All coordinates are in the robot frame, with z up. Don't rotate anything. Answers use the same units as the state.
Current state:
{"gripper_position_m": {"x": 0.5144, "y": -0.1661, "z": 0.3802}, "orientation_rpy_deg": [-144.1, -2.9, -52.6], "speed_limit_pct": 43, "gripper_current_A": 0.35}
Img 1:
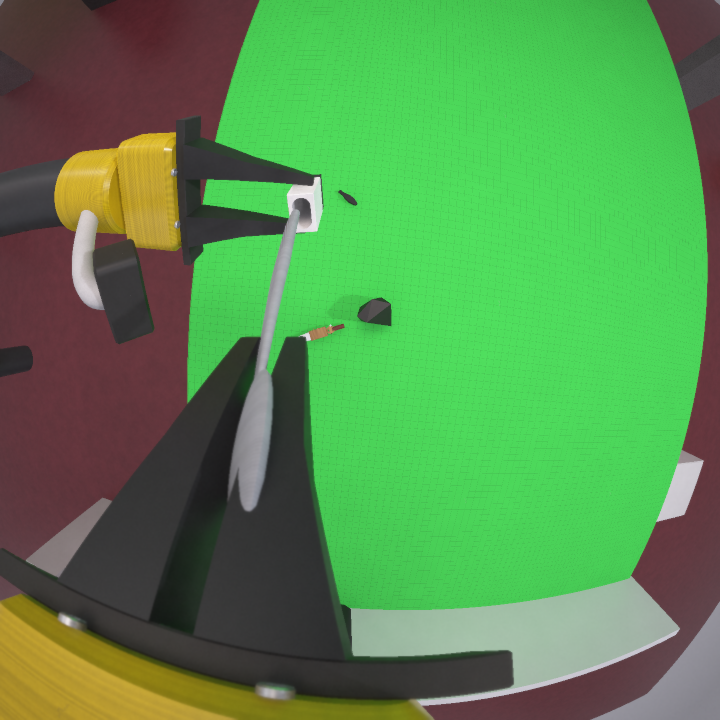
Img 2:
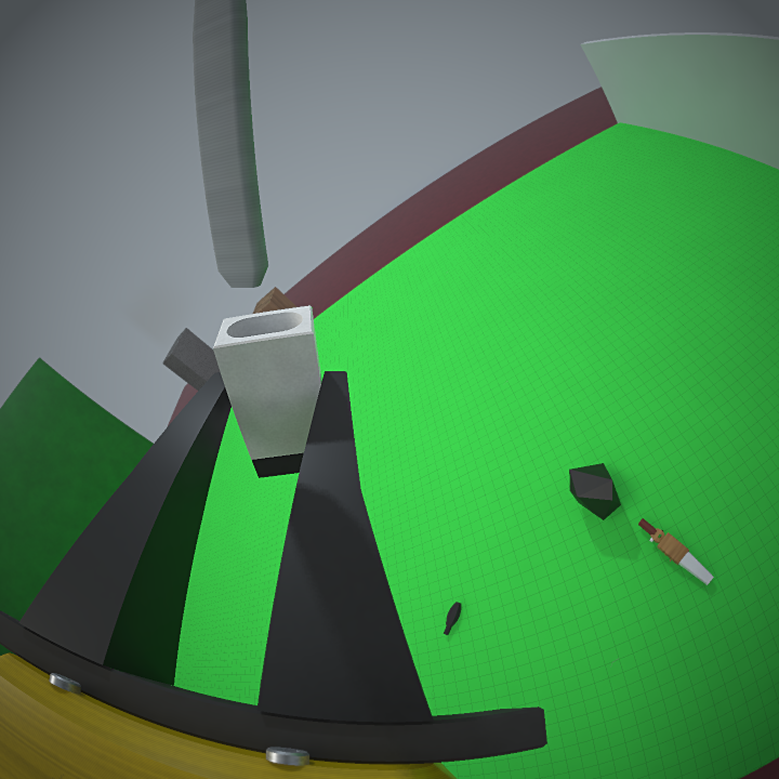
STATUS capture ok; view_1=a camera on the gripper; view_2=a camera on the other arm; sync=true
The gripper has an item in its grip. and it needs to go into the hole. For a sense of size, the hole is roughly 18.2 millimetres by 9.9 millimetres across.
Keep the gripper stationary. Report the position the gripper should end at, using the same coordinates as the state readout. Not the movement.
{"x": 0.5144, "y": -0.1661, "z": 0.3802}
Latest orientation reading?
[-144.1, -2.9, -52.6]
